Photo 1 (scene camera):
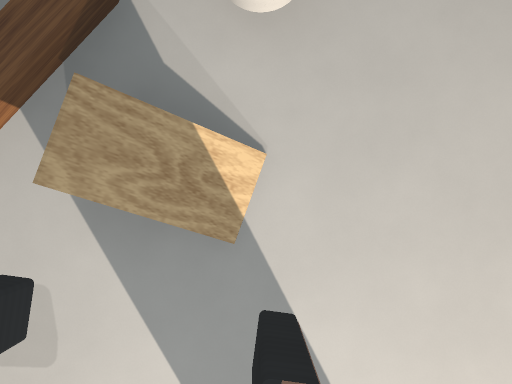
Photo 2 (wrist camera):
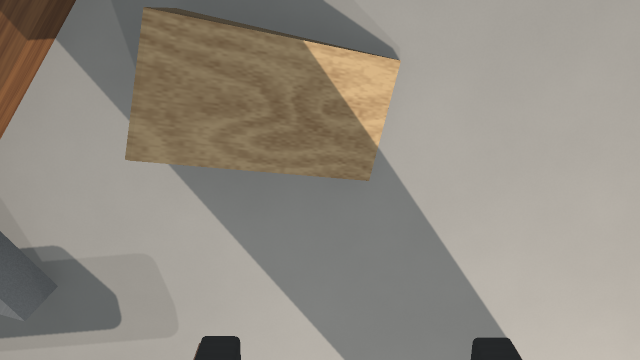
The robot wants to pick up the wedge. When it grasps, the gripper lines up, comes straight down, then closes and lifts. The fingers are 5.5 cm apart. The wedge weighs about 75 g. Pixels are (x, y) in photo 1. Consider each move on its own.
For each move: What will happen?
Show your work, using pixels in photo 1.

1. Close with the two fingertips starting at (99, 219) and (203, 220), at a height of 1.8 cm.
Way in: clear.
The fingers overlap it by 1.0 cm from their tips.
They meet a corner or a slope.
That's too steep for friction to hold.
Answer: It slips out of the fingers as they lift.

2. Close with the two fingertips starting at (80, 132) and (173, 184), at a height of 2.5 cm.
Way in: a finger hits the wedge at (58, 128).
Answer: A finger hits the wedge on the way in.
